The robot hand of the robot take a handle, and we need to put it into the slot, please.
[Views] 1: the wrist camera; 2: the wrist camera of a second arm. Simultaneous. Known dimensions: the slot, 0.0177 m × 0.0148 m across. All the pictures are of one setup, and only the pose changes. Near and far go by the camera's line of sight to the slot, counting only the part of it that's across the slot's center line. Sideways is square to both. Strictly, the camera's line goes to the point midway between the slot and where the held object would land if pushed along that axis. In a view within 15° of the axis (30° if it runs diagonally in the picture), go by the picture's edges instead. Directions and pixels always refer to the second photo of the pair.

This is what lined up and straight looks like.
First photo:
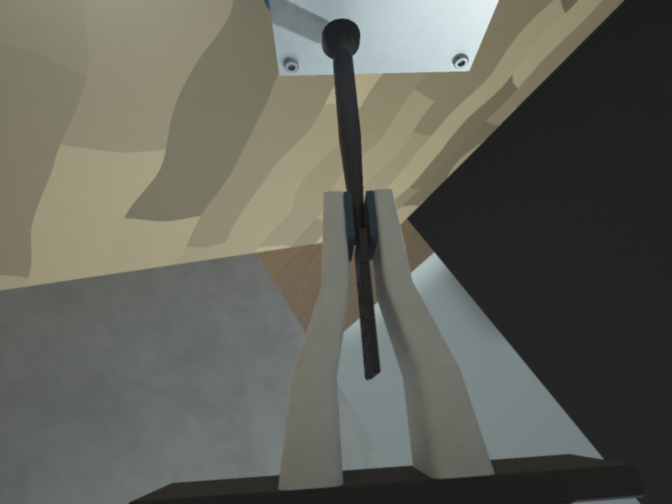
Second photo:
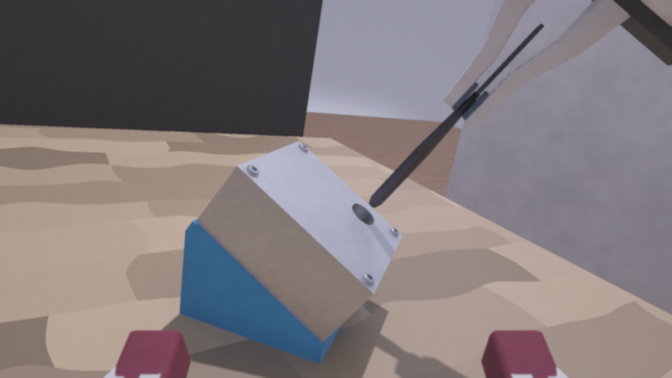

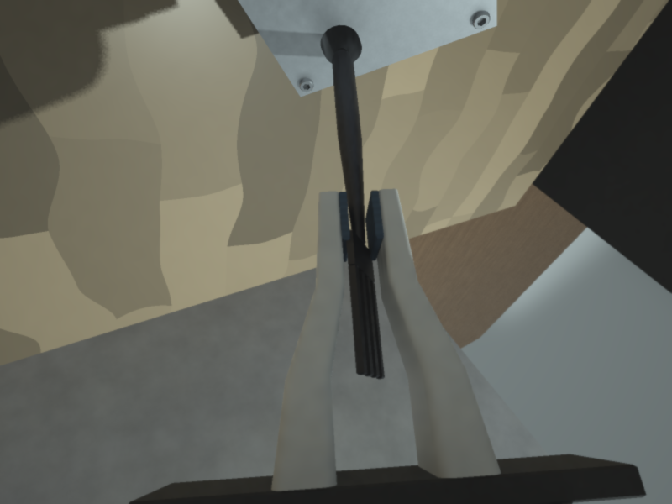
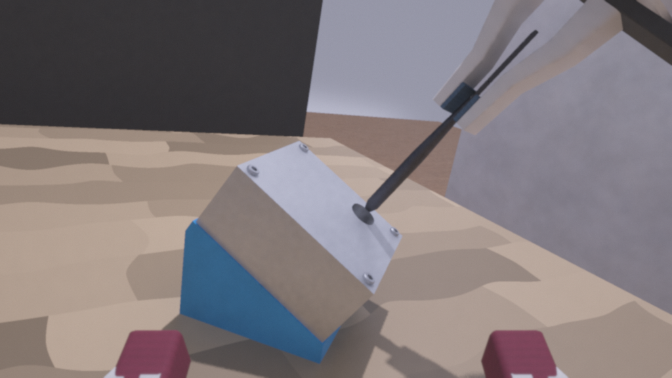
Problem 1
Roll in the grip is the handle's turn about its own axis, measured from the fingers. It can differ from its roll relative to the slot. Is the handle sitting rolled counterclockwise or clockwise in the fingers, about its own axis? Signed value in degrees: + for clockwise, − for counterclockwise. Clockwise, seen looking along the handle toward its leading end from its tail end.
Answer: -23
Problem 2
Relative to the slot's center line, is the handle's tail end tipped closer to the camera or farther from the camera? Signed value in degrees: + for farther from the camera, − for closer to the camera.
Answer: 0
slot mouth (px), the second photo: (363,214)
